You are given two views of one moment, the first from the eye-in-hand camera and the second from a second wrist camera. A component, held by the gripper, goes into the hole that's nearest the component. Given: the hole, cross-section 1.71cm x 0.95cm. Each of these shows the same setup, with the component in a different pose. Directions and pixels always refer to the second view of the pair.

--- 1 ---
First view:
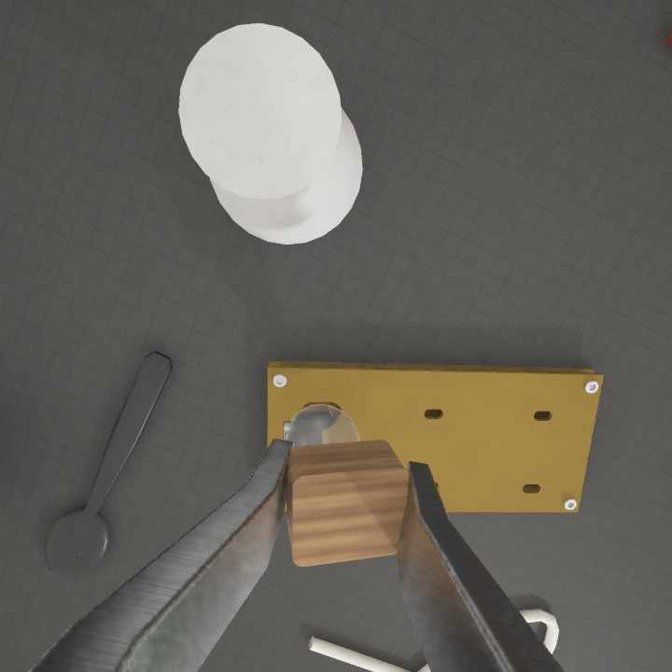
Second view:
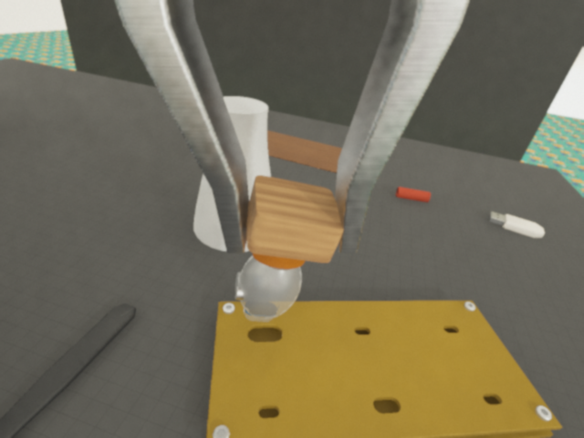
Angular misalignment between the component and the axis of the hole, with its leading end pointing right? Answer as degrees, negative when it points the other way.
-9
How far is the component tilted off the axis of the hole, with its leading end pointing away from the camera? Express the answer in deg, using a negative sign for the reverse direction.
0
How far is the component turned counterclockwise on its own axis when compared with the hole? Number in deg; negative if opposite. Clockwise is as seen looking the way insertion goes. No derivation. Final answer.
1
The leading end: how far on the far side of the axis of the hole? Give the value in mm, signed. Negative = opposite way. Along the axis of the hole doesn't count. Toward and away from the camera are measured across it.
2.2

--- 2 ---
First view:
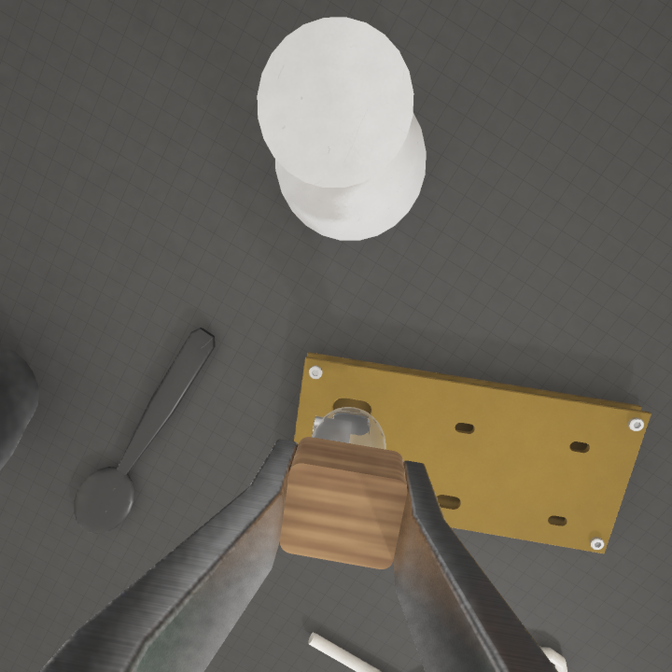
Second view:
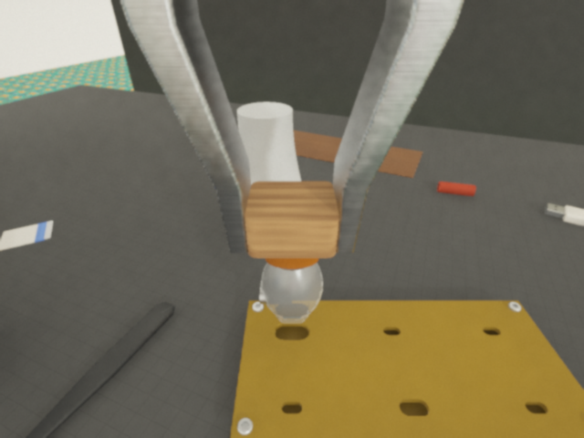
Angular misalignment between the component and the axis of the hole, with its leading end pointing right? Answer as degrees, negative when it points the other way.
0
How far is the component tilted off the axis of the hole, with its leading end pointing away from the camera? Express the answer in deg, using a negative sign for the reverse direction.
0
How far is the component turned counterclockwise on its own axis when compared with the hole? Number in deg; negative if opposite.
0
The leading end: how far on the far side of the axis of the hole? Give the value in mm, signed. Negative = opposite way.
0.0

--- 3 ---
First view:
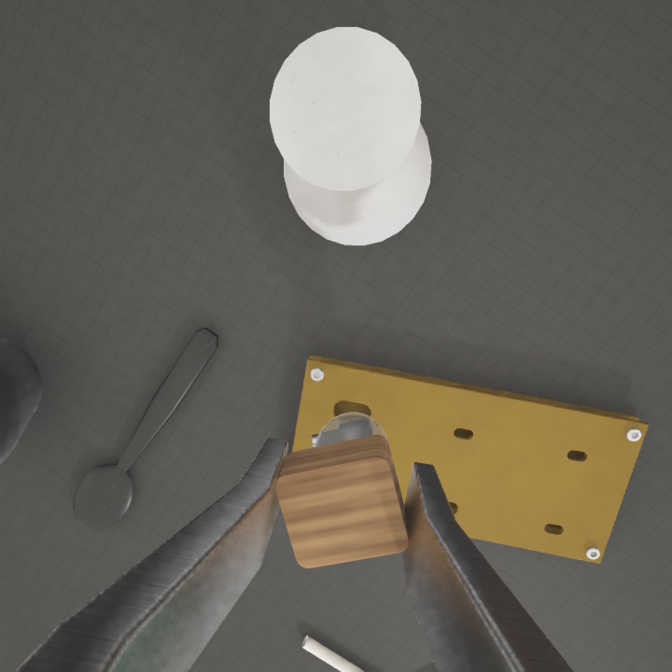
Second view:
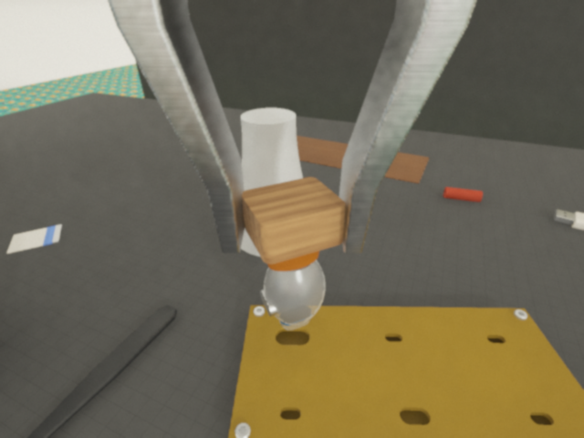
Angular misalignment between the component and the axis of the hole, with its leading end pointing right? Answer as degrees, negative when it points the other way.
1
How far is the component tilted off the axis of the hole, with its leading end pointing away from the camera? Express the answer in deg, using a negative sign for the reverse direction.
-2
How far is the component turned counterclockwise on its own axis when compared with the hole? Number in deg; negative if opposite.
25
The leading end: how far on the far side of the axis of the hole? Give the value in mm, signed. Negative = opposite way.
-1.2

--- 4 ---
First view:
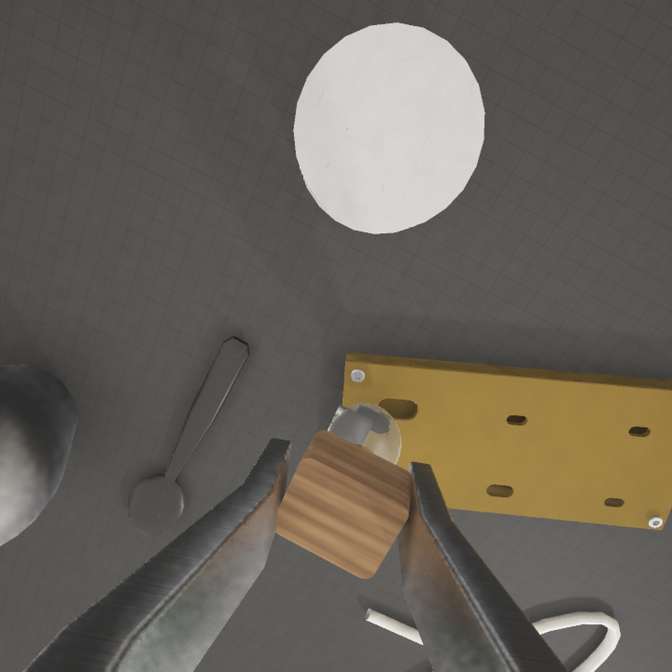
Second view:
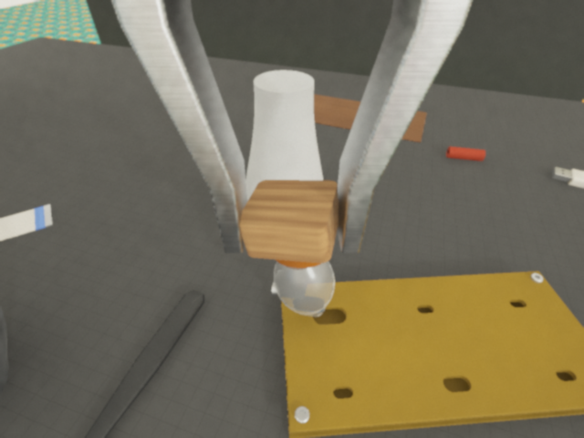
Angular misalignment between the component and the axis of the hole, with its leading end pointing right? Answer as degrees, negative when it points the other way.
10
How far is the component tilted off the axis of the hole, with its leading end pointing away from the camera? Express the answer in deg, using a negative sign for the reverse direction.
-2
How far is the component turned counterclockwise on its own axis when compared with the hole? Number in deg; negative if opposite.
-19
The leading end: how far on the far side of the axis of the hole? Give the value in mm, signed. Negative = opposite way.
-2.6

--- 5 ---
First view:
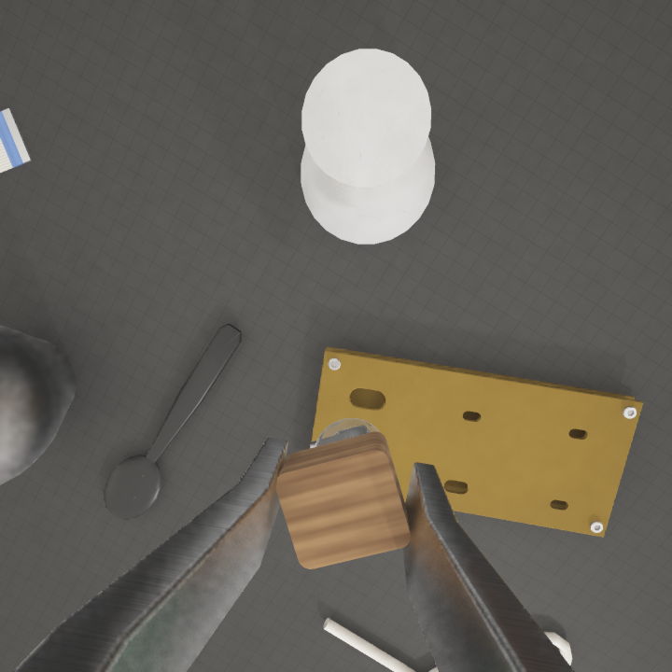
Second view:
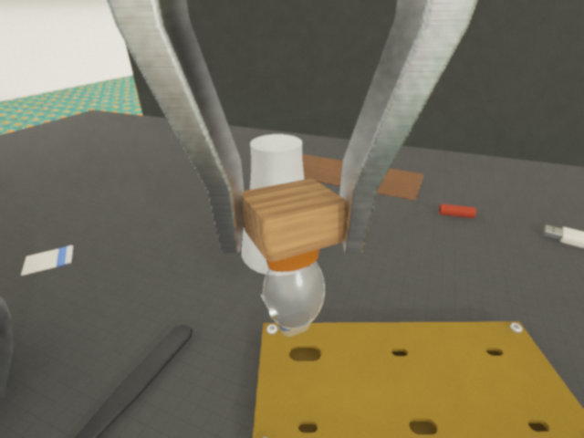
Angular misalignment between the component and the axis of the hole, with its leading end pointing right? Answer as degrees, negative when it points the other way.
1
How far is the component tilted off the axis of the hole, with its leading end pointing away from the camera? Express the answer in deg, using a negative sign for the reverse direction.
-5
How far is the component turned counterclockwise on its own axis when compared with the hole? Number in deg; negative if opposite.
25
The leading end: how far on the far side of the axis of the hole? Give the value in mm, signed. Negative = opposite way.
-7.5
